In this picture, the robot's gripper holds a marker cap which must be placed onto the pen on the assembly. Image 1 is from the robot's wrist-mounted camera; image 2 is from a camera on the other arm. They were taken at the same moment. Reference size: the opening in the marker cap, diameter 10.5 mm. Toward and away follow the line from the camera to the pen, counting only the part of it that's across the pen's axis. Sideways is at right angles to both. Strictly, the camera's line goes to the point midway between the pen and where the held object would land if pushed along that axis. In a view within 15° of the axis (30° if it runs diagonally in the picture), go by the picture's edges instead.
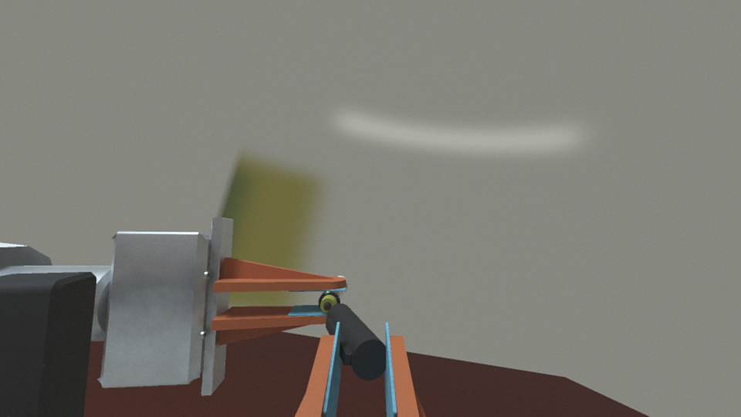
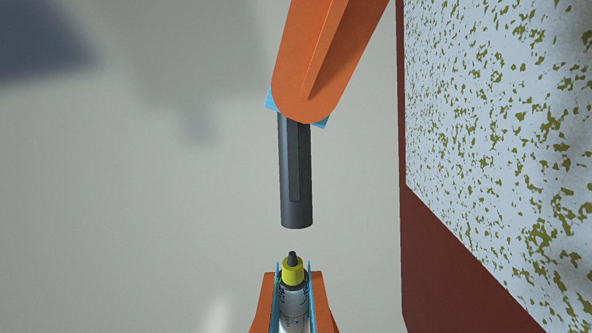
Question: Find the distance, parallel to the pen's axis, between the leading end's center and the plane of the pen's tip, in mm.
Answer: 8.1 mm
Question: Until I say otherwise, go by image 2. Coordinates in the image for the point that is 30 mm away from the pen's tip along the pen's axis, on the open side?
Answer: (290, 185)
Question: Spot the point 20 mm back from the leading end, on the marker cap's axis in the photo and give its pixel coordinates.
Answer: (295, 176)
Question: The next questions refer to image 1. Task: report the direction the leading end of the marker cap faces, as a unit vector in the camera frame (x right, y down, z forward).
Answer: [-0.30, 0.10, 0.95]
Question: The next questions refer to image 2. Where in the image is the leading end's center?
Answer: (296, 223)
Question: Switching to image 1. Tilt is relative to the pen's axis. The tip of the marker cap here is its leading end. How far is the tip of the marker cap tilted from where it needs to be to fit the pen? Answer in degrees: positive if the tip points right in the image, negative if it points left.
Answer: -15°
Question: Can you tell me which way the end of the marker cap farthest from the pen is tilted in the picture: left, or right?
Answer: Right
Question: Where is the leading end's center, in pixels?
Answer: (339, 316)
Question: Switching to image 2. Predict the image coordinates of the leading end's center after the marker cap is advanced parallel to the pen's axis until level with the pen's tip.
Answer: (297, 239)
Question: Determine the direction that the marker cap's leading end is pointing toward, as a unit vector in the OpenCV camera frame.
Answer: [0.03, 1.00, 0.08]
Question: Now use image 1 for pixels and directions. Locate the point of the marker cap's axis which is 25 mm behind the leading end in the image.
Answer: (349, 330)
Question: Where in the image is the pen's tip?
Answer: (326, 307)
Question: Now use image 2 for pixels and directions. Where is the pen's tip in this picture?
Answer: (292, 253)
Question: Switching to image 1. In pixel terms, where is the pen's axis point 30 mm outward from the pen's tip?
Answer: (316, 324)
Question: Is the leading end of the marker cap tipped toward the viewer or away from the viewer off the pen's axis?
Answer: away
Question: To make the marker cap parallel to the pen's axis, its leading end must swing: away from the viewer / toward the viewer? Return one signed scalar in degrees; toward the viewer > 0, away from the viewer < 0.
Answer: 8
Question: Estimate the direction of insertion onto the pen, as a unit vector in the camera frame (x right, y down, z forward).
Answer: [-0.01, 0.10, 1.00]
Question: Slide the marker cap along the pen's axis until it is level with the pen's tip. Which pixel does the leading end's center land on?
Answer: (340, 311)
